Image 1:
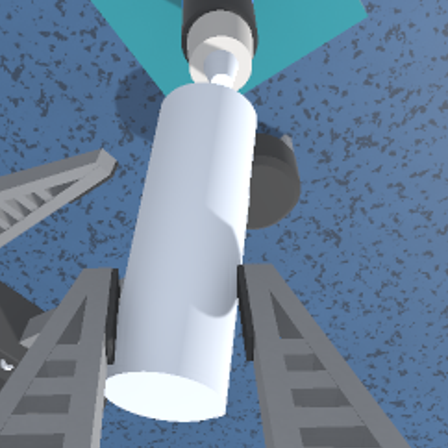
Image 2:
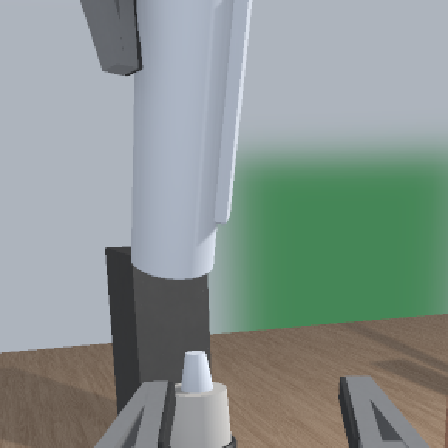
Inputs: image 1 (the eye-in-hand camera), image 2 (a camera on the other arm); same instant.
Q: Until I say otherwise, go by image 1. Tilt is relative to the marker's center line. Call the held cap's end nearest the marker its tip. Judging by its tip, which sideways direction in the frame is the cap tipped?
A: Right

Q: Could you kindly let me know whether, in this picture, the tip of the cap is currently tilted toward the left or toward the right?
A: The tip is tilted toward the right.

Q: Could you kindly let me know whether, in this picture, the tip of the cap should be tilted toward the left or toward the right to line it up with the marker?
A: The tip should be tilted toward the left.

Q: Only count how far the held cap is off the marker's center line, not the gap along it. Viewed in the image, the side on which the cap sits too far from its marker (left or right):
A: Left

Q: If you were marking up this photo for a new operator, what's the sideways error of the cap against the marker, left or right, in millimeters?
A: Left, 2.8 mm

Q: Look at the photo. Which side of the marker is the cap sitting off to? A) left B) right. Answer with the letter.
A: A

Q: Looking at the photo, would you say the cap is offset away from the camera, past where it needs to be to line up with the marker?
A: No

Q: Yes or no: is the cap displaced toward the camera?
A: Yes

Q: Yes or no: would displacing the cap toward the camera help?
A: No

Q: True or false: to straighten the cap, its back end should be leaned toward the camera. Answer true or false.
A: true

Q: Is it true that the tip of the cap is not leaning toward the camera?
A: No

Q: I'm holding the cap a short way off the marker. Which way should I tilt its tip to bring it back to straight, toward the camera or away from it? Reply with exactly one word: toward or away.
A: away
